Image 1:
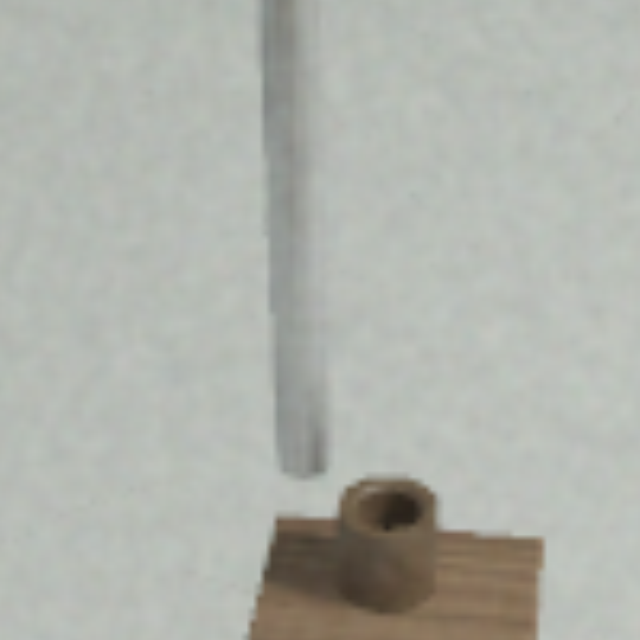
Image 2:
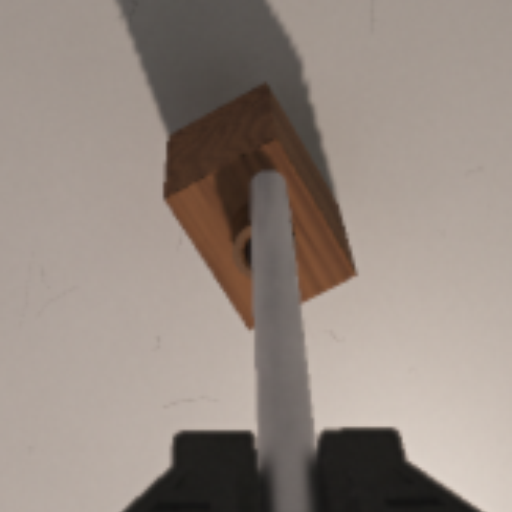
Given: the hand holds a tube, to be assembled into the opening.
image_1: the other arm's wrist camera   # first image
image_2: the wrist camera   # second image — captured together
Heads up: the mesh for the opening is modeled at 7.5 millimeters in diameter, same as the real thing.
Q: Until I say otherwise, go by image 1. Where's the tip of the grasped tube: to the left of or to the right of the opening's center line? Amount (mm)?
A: left, 9.7 mm
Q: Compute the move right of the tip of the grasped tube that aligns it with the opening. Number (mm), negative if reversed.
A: 9.7
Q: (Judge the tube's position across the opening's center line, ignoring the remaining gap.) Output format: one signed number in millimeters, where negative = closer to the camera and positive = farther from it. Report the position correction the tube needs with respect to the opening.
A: -7.8
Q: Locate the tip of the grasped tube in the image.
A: (305, 461)
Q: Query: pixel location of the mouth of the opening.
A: (388, 506)
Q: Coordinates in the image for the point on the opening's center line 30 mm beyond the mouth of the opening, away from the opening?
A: (395, 286)
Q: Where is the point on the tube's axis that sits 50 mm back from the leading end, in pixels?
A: (292, 85)
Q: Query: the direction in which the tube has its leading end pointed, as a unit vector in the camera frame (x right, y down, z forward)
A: [-0.02, 0.76, 0.65]
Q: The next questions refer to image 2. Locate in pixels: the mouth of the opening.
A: (264, 252)
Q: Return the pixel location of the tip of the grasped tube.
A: (268, 188)
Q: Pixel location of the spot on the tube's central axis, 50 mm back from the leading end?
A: (277, 305)
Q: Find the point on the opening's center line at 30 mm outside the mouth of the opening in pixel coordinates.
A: (273, 328)
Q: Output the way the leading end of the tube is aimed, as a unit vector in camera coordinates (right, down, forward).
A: [0.02, -0.55, 0.83]
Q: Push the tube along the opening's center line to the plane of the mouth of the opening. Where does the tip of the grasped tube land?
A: (268, 187)
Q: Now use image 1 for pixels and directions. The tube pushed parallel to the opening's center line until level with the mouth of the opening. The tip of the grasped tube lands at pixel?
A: (305, 463)
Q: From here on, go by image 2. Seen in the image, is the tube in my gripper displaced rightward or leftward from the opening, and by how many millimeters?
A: Rightward, 2.0 mm
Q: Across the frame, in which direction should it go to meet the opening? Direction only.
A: left
